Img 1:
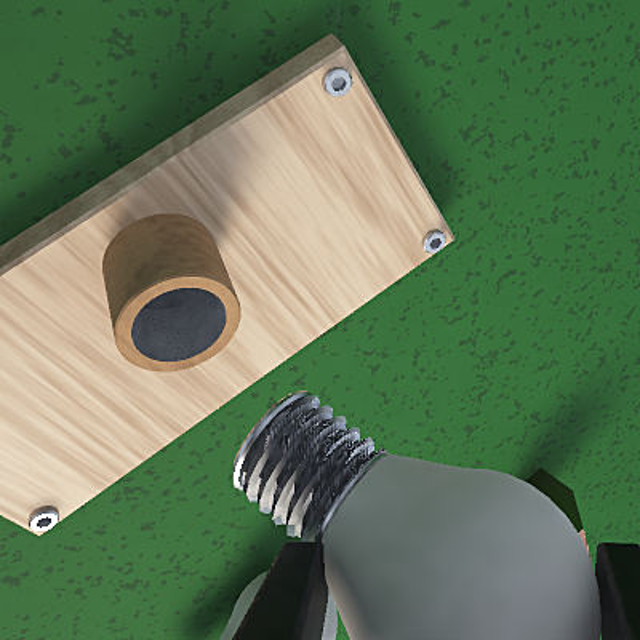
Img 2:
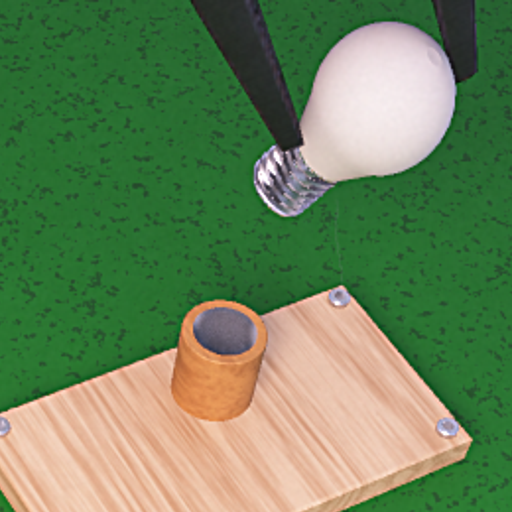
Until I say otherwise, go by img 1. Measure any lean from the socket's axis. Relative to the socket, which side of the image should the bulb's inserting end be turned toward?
Right

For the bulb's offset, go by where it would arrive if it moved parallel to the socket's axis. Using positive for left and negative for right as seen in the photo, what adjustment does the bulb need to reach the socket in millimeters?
+8.1 mm

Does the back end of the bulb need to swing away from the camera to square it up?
No

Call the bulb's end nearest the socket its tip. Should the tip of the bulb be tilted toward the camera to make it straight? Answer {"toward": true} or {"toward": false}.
{"toward": false}

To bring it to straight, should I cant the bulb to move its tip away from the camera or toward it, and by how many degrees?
Tip away from the camera, 16°

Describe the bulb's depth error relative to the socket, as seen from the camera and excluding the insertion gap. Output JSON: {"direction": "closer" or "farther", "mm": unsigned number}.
{"direction": "closer", "mm": 7.7}

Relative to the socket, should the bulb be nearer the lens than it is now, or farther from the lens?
Farther

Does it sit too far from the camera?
No.
